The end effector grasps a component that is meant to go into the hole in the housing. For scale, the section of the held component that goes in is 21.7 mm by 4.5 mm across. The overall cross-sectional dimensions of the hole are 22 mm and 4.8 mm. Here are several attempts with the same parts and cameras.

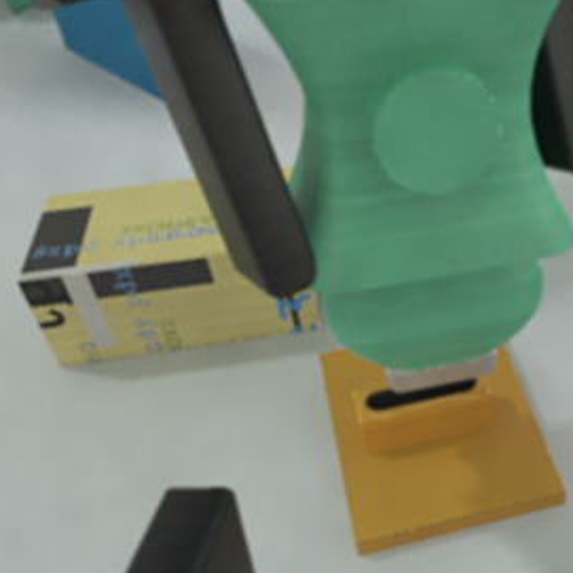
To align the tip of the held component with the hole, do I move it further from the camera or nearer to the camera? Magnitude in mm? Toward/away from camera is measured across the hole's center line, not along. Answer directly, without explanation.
further, 3.9 mm
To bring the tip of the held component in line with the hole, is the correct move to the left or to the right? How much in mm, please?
left, 4.6 mm
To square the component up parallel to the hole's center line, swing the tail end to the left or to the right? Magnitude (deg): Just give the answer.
left, 1°
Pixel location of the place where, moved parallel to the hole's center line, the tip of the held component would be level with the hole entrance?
(446, 401)

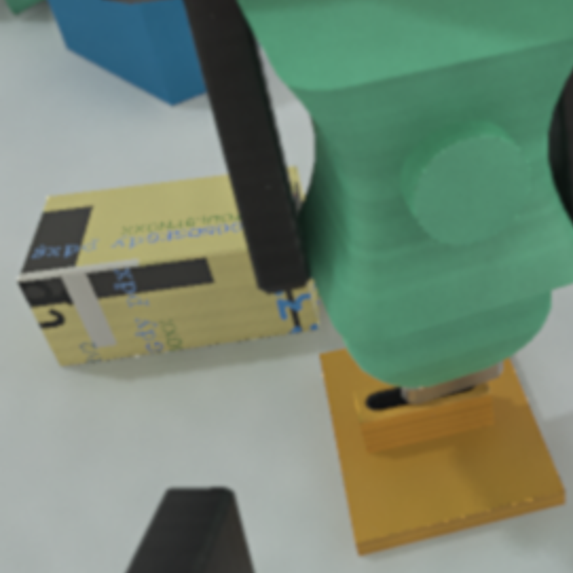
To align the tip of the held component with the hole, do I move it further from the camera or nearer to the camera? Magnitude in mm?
nearer, 0.4 mm
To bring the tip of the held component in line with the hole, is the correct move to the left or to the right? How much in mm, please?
left, 6.7 mm
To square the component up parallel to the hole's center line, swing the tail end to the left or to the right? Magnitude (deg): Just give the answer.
left, 1°
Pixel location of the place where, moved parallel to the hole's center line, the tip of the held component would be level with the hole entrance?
(454, 385)

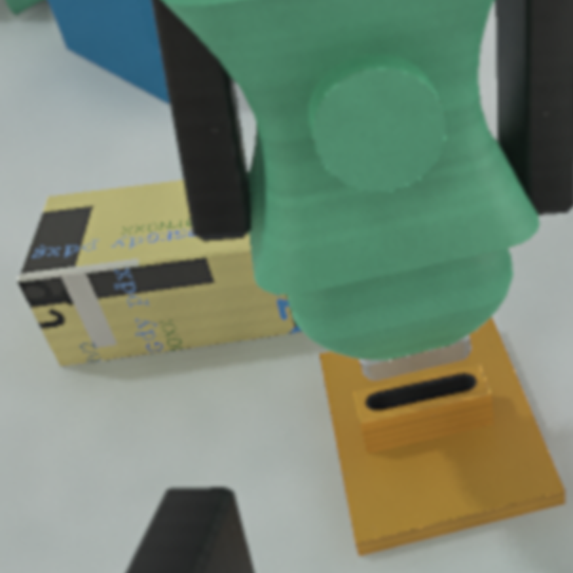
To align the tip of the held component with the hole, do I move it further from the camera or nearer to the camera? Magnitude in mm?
further, 2.2 mm
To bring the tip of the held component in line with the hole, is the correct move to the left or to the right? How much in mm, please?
left, 0.2 mm
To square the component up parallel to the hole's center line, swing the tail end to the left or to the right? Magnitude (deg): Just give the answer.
right, 2°
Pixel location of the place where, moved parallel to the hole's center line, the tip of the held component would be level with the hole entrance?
(424, 398)

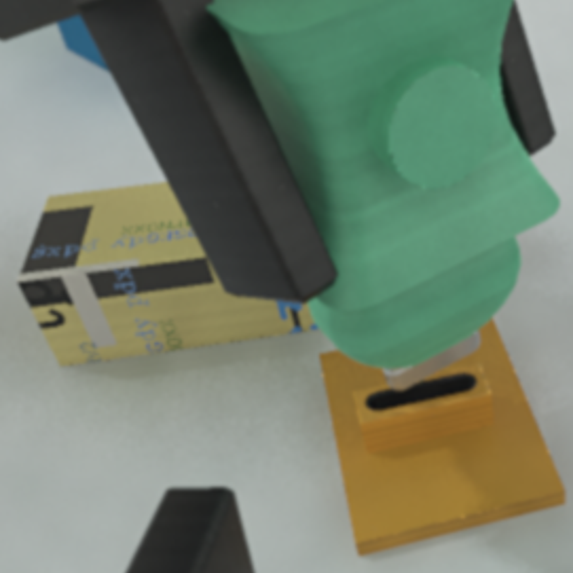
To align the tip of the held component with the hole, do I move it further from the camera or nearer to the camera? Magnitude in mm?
nearer, 1.2 mm
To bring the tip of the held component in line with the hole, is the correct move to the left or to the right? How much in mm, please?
left, 3.6 mm
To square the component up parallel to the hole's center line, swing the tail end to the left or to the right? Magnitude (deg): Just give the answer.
right, 3°
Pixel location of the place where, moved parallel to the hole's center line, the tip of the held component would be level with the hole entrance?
(438, 385)

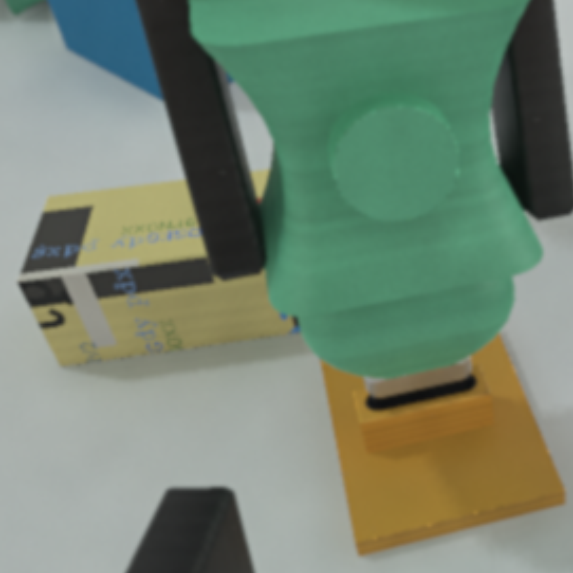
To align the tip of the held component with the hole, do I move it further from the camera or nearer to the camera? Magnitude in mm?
0.0 mm
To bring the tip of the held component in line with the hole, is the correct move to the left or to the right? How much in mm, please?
0.0 mm
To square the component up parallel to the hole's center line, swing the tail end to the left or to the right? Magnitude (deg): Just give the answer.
0°
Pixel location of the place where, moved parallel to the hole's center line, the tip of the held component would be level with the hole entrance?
(421, 391)

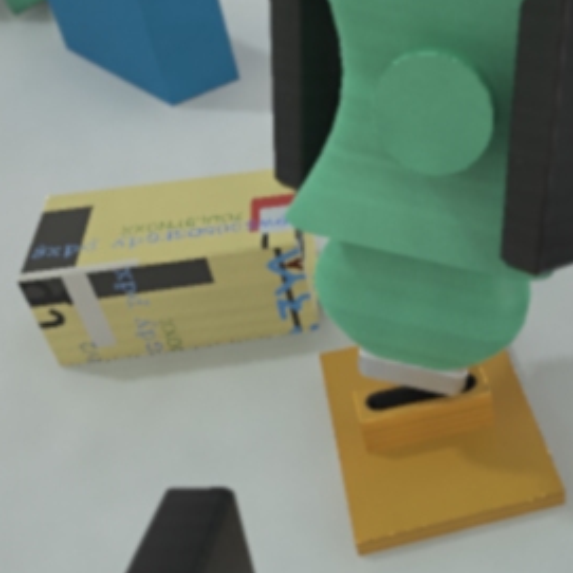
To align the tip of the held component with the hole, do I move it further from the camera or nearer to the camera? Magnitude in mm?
further, 0.8 mm
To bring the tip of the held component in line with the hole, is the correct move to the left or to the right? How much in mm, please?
right, 1.8 mm
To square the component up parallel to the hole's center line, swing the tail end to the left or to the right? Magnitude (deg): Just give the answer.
left, 15°
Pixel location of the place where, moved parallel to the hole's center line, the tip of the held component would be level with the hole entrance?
(413, 395)

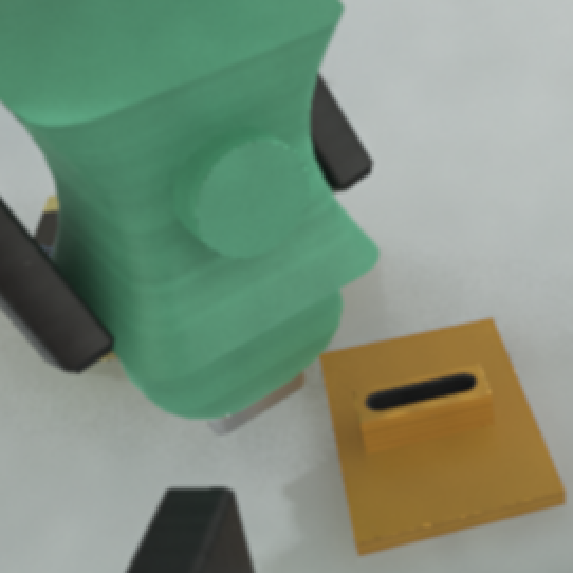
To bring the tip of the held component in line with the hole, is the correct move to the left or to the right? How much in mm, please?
right, 31.8 mm
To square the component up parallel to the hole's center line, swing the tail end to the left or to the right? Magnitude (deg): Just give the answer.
left, 1°
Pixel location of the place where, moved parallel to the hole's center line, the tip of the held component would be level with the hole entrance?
(262, 412)

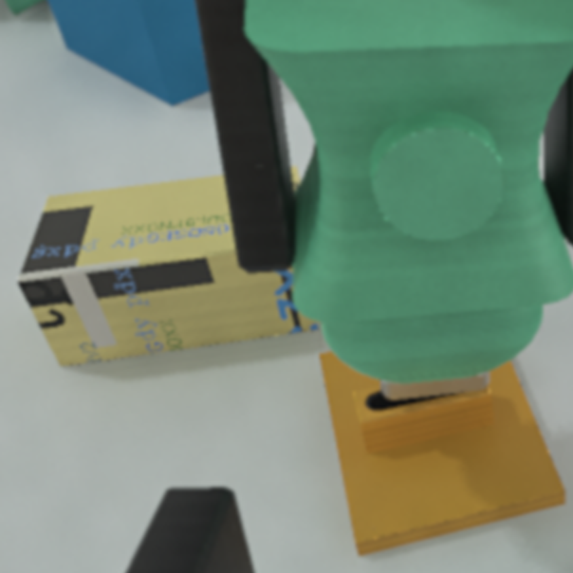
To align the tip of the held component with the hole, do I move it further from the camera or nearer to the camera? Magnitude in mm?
further, 3.7 mm
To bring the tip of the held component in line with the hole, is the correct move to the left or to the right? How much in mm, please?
left, 3.0 mm
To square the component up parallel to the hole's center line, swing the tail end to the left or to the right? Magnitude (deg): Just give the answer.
left, 4°
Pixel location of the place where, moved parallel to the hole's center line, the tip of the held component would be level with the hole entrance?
(438, 401)
